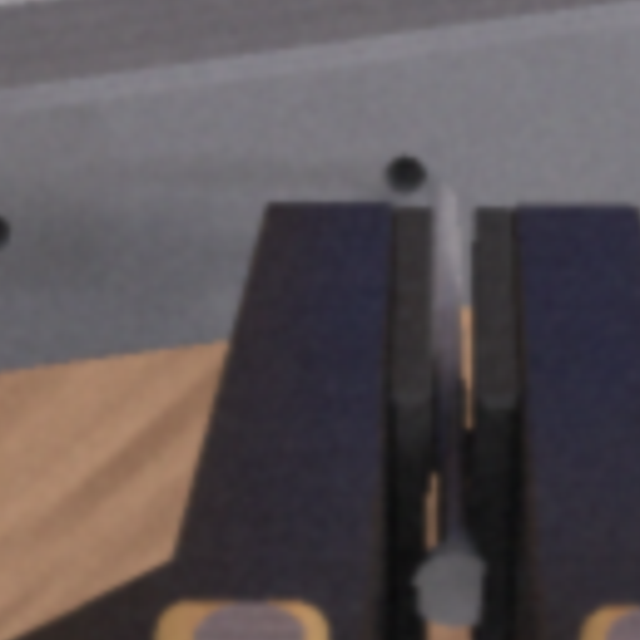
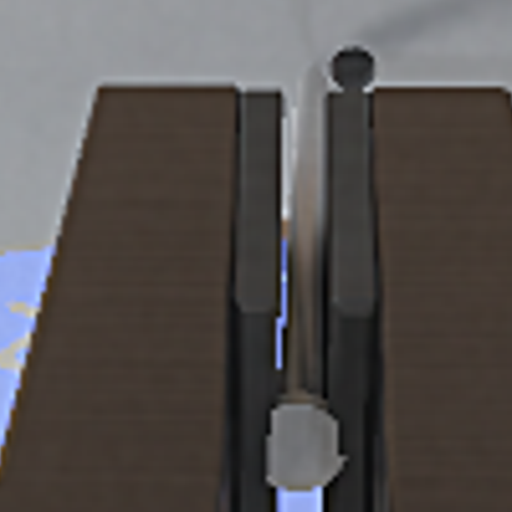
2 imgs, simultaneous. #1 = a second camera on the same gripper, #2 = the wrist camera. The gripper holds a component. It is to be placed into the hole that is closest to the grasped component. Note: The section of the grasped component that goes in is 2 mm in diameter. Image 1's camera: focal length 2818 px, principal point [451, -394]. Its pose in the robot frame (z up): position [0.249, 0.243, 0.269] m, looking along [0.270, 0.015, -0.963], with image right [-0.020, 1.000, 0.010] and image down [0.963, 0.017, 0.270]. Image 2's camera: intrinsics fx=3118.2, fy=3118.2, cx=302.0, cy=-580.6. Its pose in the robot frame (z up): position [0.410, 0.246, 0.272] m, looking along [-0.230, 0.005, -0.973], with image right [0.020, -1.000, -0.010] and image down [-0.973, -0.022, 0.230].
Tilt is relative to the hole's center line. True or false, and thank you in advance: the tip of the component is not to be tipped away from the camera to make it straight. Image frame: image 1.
False
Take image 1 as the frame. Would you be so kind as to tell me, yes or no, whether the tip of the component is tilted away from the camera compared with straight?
No
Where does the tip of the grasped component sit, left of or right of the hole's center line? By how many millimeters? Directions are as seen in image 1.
2.2 mm right
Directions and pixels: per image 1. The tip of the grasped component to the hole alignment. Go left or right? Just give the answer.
Left
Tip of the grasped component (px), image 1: [440, 179]
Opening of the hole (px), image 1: [405, 175]
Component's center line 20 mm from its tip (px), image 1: [446, 351]
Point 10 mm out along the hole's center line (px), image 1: [404, 252]
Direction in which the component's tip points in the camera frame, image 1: [-0.02, -0.30, 0.95]
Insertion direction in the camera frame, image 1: [-0.01, -0.27, 0.96]
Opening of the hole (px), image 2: [353, 69]
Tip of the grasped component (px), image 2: [315, 66]
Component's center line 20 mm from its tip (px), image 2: [307, 225]
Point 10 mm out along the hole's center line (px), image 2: [354, 148]
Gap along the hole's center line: 0.2 mm
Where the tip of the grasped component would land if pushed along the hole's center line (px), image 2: [315, 65]
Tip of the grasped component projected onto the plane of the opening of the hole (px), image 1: [440, 178]
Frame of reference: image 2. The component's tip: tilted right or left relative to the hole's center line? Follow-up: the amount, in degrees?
1 deg right
